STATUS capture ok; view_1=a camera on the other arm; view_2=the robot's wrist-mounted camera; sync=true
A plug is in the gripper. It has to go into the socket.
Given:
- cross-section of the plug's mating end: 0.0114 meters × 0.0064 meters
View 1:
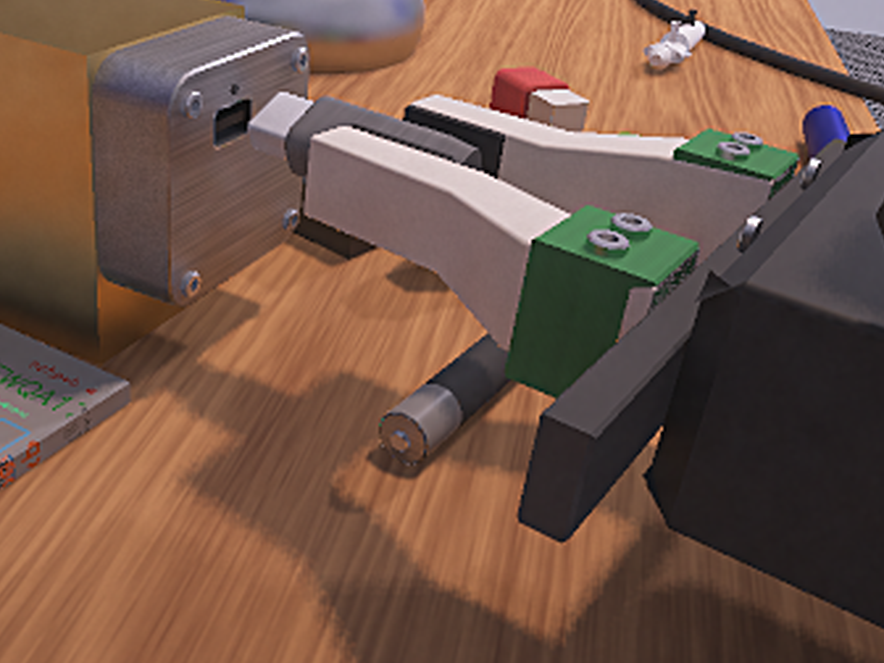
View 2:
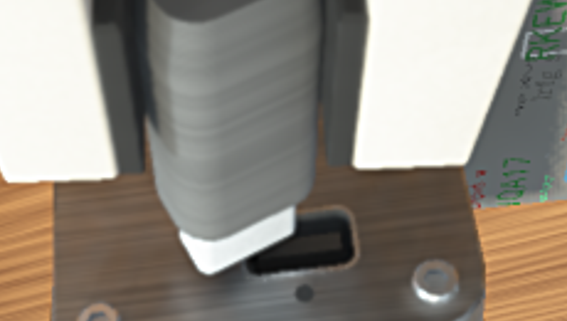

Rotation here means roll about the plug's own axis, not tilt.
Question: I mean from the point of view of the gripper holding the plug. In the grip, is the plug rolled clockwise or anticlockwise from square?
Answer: Anticlockwise
